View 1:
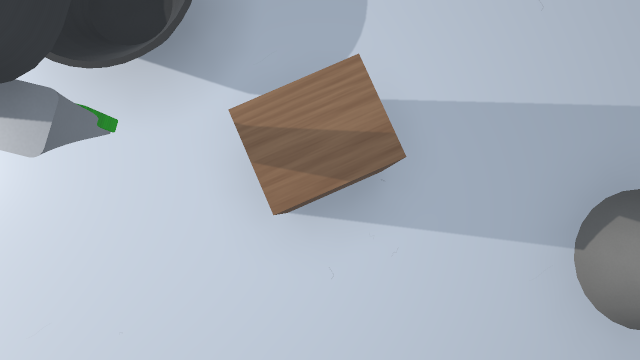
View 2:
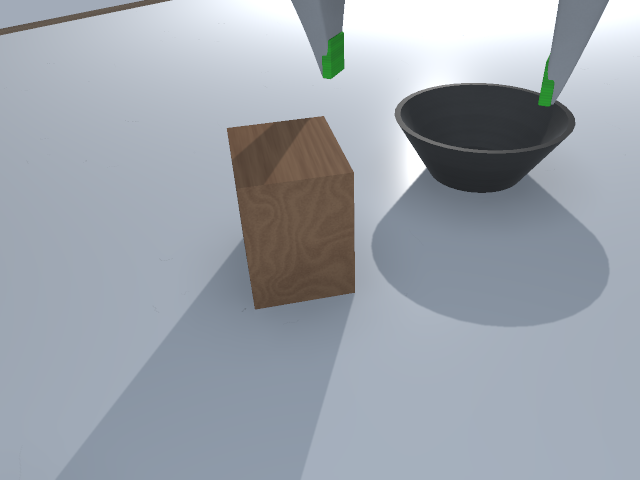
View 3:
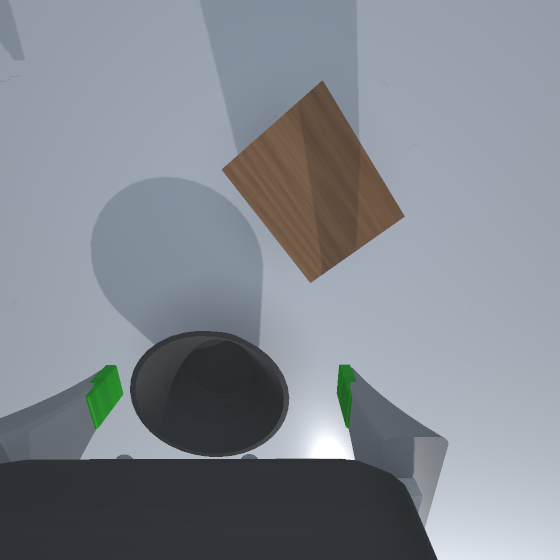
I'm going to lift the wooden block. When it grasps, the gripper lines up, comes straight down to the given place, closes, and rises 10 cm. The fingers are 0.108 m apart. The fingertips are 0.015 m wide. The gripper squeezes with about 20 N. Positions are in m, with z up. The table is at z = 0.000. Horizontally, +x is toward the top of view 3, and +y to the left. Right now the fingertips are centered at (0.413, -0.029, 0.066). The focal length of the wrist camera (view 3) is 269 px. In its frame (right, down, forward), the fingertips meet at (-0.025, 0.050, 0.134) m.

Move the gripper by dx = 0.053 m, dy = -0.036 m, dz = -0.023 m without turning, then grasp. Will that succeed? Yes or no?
No

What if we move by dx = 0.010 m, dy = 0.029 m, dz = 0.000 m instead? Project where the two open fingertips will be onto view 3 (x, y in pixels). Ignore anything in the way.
(57, 363) and (279, 362)
